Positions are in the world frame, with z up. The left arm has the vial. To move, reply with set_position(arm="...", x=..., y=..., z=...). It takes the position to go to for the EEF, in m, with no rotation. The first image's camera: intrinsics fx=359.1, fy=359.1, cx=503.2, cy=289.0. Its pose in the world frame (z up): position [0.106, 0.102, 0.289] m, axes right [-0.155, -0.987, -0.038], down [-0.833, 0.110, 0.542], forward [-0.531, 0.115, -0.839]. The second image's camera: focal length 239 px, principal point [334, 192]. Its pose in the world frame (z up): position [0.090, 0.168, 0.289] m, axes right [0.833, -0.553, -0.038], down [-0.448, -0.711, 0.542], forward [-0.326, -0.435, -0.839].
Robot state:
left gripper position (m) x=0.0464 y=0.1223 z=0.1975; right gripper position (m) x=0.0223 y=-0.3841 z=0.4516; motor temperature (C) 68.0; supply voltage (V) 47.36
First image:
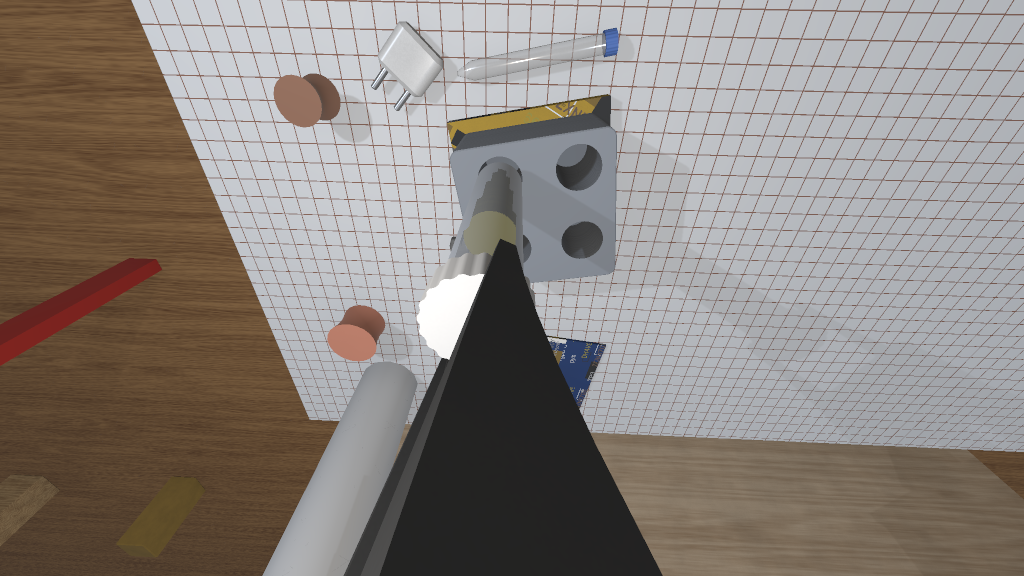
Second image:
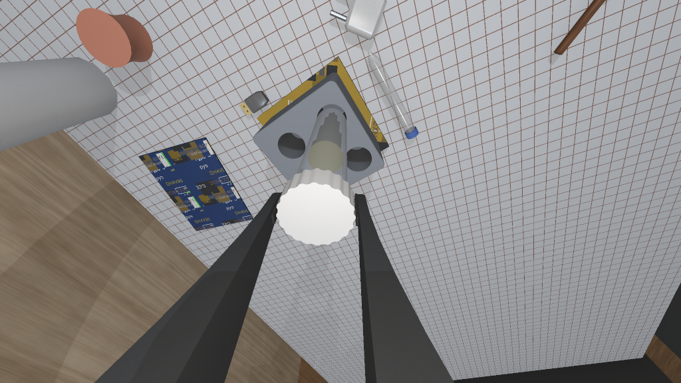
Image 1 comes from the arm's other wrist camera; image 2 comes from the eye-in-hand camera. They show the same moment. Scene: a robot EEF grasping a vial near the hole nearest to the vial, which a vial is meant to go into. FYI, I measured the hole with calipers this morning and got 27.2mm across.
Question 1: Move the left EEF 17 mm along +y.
set_position(arm="left", x=0.0464, y=0.1393, z=0.1975)
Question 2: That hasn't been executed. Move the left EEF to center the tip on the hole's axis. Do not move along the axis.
set_position(arm="left", x=0.0461, y=0.1224, z=0.1975)
